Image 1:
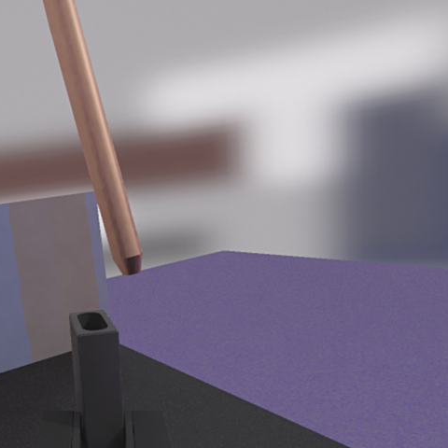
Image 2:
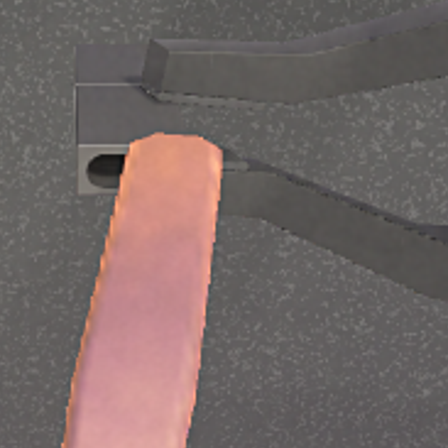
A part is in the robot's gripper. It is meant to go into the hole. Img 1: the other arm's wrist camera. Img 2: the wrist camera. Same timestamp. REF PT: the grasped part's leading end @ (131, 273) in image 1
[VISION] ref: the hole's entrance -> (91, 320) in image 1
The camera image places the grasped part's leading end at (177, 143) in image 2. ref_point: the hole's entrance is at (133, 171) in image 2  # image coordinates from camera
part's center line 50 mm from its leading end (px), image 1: (73, 58)
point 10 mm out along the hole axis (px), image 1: (89, 280)
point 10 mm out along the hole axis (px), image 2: (136, 192)
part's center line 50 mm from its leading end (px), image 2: (142, 336)
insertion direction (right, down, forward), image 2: [0.07, -0.47, 0.88]
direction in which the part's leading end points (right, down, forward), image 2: [0.23, -0.61, 0.76]
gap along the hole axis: 12.0 mm
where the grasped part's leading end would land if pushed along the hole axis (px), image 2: (171, 119)
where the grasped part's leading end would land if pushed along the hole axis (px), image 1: (134, 323)

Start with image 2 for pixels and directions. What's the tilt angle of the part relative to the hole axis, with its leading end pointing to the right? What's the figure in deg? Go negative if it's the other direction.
11

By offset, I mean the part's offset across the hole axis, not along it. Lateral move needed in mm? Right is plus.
-7.9 mm

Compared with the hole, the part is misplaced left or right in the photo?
Right

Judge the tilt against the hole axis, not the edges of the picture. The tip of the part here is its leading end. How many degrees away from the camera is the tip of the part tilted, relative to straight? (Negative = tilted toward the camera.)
-8°

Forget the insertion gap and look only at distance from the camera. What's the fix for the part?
Move it away from the camera.

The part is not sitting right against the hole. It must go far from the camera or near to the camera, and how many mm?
Far from the camera, by 7.5 mm.
